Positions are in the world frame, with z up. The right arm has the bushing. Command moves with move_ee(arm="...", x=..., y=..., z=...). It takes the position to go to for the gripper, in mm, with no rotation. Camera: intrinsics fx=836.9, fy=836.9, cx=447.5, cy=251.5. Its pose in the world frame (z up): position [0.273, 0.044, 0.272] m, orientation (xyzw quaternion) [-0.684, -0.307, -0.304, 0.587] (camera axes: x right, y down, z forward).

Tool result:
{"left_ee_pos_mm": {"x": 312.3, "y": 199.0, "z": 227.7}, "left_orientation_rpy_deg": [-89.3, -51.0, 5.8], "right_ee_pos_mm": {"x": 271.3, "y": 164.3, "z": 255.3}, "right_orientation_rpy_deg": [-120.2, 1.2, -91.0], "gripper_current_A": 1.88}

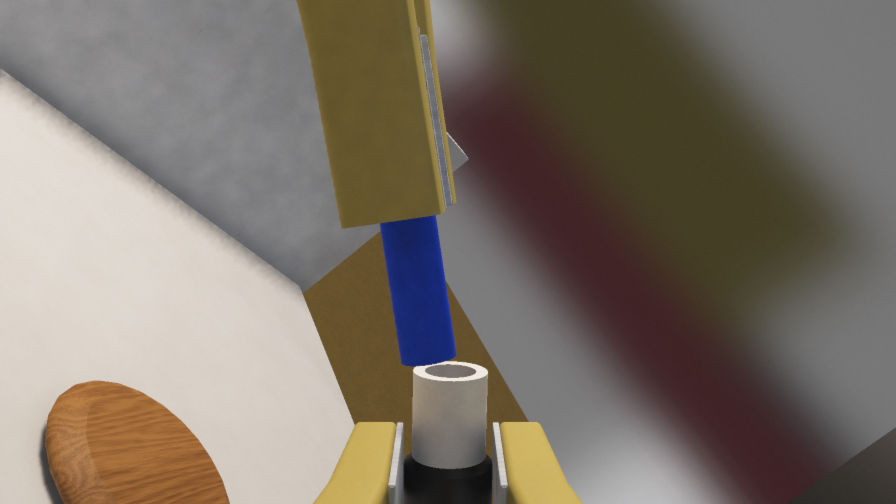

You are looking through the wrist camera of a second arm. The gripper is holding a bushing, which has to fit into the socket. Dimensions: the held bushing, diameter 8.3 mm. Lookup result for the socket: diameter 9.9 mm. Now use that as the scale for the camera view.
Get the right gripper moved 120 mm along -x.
move_ee(arm="right", x=151.3, y=164.3, z=255.3)
